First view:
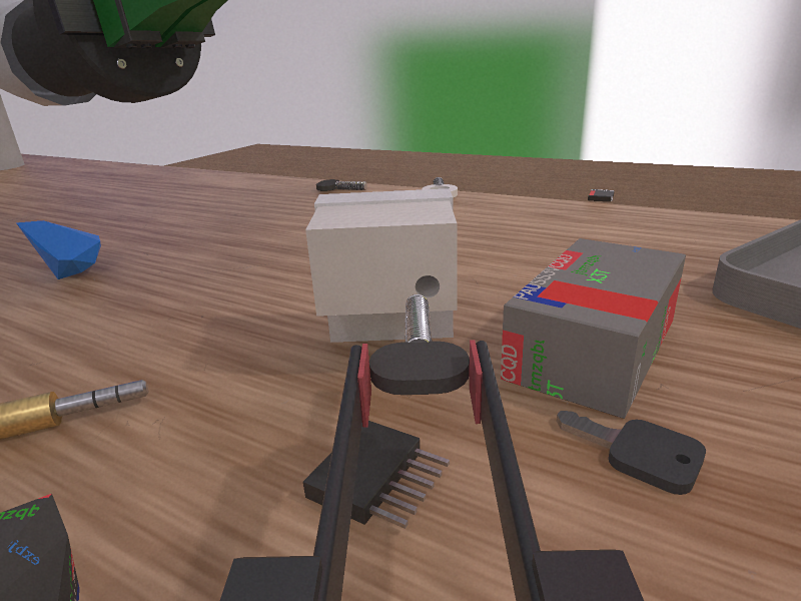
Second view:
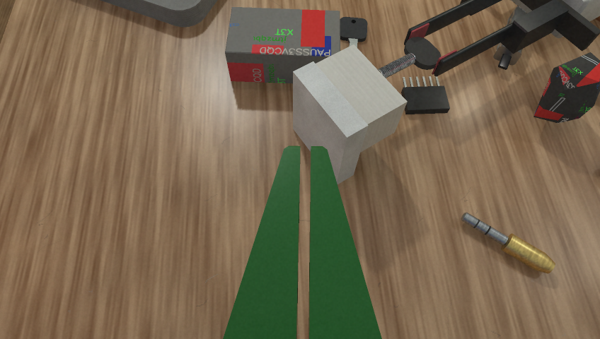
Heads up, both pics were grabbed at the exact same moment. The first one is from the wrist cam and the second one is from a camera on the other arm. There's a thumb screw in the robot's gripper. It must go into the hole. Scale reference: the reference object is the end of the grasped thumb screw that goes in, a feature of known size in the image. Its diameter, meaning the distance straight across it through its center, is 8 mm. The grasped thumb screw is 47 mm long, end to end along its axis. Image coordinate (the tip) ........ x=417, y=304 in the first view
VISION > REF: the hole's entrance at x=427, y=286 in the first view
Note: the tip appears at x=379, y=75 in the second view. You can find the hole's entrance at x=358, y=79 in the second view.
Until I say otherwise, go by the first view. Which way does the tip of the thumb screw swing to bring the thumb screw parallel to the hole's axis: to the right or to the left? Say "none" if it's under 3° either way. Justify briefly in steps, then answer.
Tip at x=417, y=304
30 mm back along its center line: x=418, y=352
If it were straight, that would be at x=420, y=350
The difference has a component of 1.5 px to the left
At about 3.52 px/mm, that's 1.5 / 3.52 = 0.4 mm
Its tail end leans asin(0.4 / 30) = 1° that way, so its tip points to the right
Answer: none
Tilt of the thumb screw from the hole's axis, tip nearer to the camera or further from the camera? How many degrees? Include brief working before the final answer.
If it were straight, the thumb screw would be seen about 26° from end-on
It's seen about 27° from end-on
Its tail end leans 27 - 26 = 1° further from the camera, so its tip points nearer to the camera
Answer: 1° nearer
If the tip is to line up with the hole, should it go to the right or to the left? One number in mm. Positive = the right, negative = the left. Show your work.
Tip at x=417, y=304, hole at x=427, y=286
Gap along the axis ≈ 14.0 mm
Pushed straight in, it lands at x=416, y=287
Its miss has a component of 11.5 px to the left
Scale that way ≈ 2.79 px/mm
Offset = 11.5 / 2.79 = 4.1 mm
Answer: 4.1
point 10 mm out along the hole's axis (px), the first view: x=428, y=298
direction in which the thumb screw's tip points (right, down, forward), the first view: [0.01, -0.45, 0.89]
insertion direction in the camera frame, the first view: [0.00, -0.43, 0.90]
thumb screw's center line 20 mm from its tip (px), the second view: x=402, y=63
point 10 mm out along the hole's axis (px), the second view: x=370, y=73
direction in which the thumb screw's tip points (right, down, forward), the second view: [-0.84, 0.46, -0.27]
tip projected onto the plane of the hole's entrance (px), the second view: x=362, y=84
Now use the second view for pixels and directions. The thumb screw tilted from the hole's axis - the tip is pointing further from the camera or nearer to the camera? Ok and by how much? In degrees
1° nearer
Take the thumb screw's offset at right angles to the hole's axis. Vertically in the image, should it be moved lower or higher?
Higher
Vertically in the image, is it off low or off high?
Low
